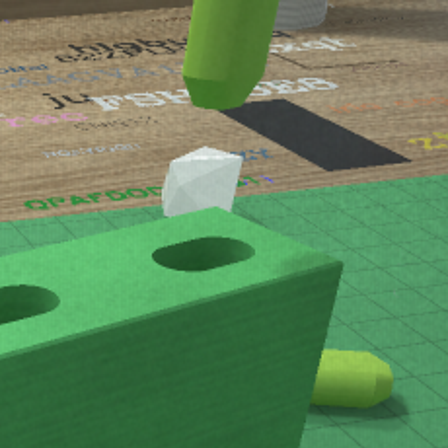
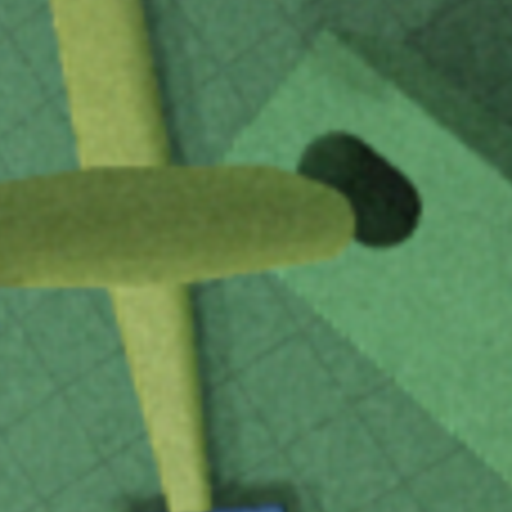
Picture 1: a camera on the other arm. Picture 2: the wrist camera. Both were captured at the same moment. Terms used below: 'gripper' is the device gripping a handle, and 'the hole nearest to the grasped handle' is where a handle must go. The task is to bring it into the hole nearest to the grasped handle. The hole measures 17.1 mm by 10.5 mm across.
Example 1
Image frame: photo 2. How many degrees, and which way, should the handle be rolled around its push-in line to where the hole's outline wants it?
21° clockwise.
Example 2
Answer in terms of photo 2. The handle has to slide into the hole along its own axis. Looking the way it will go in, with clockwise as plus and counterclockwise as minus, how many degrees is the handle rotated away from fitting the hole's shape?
-21°
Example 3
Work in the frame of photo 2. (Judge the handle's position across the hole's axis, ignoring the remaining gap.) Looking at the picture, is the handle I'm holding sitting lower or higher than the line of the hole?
lower
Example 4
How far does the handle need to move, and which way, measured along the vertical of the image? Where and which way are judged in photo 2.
1 mm toward the top
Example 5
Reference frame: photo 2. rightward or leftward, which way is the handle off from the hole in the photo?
leftward
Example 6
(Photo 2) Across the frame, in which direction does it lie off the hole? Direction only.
left
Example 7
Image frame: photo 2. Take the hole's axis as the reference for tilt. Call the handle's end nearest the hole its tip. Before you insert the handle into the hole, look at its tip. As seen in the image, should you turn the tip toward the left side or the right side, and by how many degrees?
The left side, 6 degrees
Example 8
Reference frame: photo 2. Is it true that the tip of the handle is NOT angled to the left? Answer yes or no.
yes
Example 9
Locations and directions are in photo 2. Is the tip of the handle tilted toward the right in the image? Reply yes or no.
yes
